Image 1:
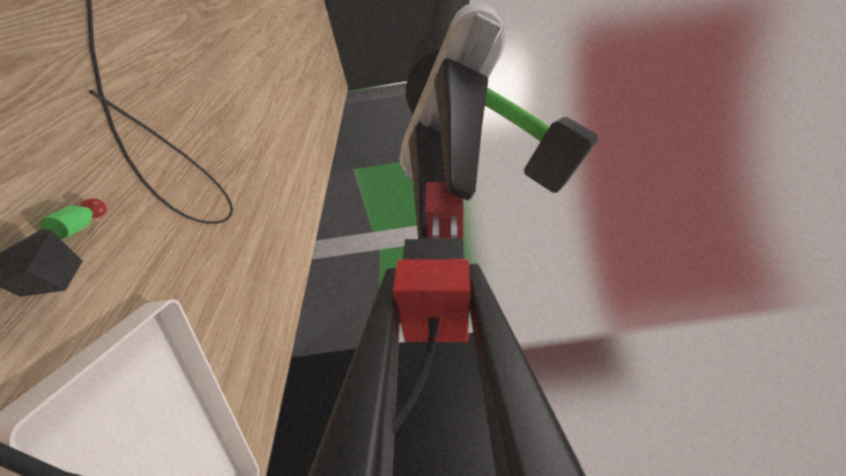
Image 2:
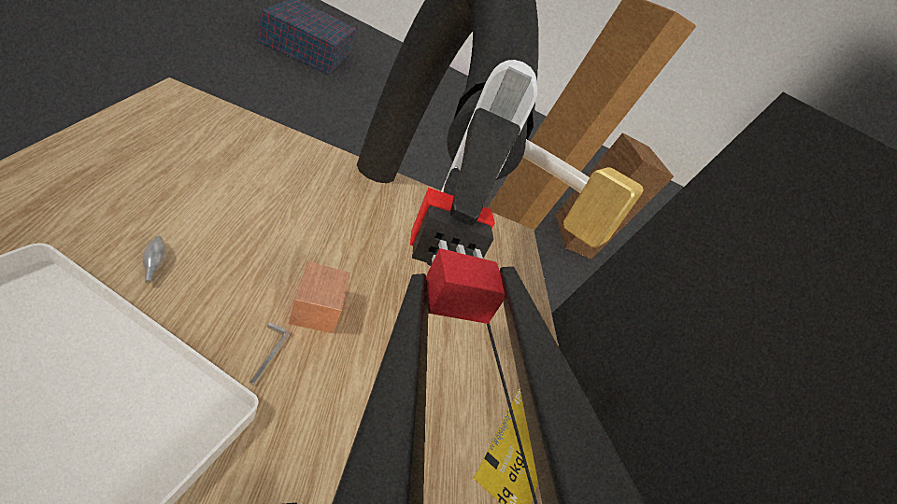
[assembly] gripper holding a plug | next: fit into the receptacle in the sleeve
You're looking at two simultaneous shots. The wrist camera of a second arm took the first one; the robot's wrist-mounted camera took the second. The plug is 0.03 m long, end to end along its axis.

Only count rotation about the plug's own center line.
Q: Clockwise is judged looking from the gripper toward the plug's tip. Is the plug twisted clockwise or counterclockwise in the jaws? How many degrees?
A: clockwise, 27 degrees

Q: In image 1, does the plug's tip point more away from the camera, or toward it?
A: toward

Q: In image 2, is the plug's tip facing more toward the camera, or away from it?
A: away
